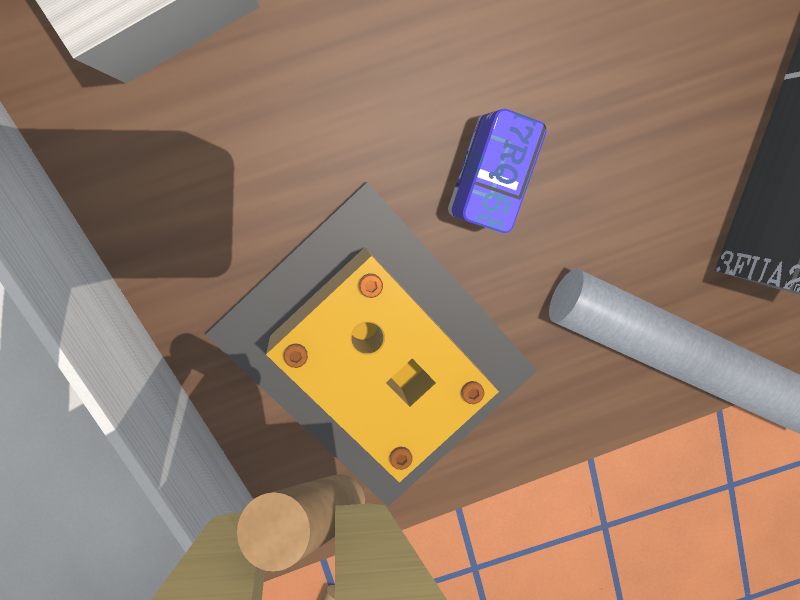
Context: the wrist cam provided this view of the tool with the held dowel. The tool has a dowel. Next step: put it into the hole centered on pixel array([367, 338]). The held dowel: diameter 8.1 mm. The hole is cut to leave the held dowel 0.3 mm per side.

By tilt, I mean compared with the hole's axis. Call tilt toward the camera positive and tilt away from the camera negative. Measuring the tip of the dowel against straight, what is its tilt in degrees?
-25°
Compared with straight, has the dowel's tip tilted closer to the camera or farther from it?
Farther from the camera.
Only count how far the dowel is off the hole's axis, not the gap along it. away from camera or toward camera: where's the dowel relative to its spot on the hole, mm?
away from camera, 3.4 mm
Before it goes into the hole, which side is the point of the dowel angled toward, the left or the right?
It's angled toward the right.
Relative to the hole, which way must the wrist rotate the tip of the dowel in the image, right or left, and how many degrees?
Left, 10 degrees
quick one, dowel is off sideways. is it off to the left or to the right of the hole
to the left
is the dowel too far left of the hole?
yes
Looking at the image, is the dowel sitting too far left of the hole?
Yes
